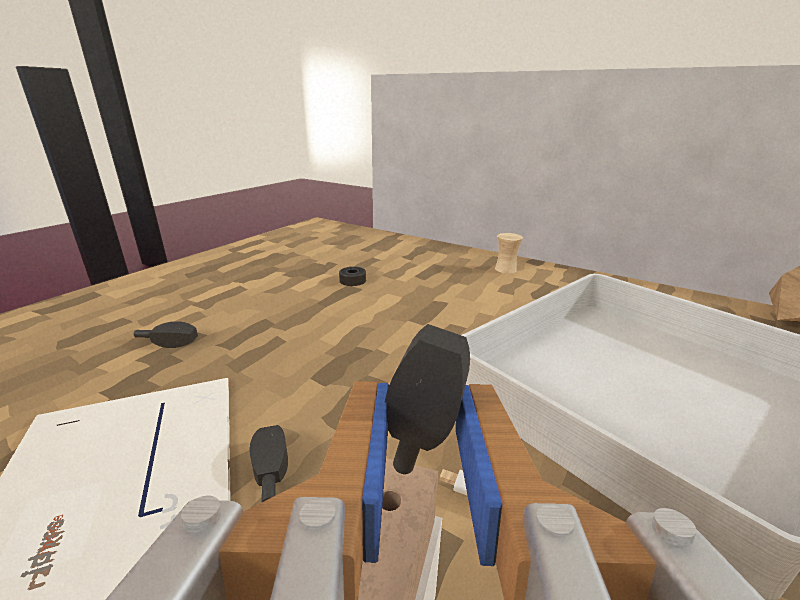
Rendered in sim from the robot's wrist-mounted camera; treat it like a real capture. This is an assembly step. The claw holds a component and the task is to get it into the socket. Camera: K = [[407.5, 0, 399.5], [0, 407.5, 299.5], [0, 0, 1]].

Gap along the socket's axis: 7.8 mm
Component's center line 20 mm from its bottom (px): [422, 406]
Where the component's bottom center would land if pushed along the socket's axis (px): [402, 487]
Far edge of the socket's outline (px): [390, 490]
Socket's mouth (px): [389, 499]
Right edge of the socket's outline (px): [401, 499]
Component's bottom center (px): [403, 465]
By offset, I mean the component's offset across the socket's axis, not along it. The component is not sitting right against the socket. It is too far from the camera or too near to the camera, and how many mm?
Too far from the camera, by 3.4 mm.
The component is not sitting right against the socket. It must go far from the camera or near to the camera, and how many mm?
Near to the camera, by 3.4 mm.
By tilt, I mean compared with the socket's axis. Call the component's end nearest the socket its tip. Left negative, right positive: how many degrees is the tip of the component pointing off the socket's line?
-11°
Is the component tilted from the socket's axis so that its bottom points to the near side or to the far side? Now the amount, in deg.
4° to the far side
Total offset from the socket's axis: 4.6 mm
